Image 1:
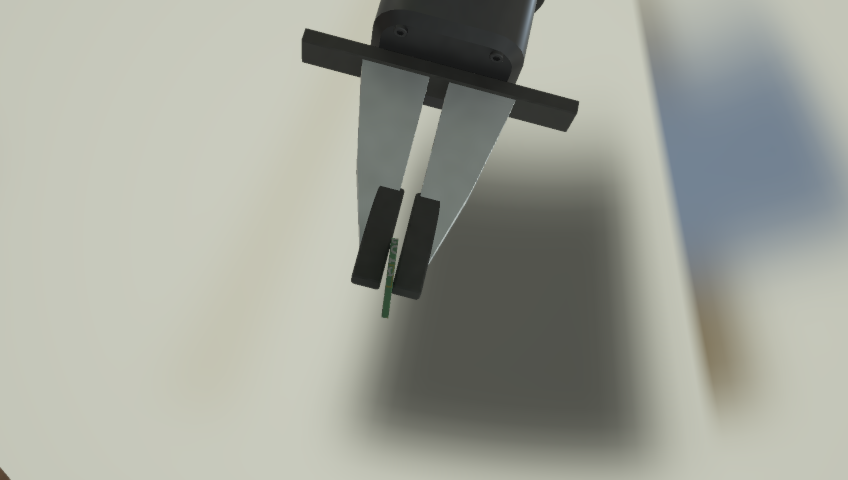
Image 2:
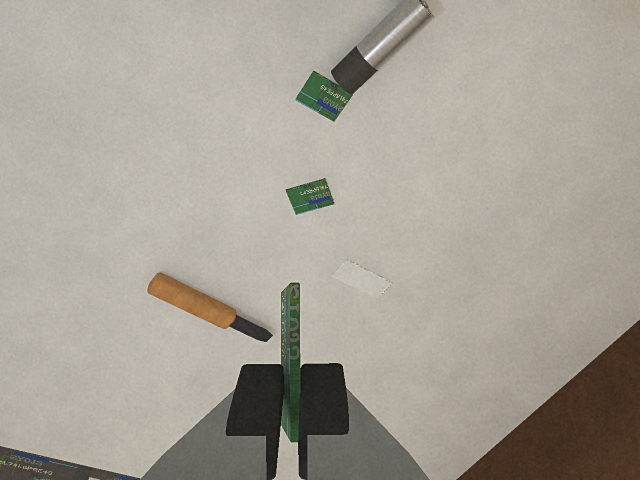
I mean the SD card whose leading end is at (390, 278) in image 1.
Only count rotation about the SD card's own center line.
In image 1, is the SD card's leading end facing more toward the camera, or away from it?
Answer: toward
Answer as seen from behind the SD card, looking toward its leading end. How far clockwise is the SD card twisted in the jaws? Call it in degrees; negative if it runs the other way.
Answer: 7
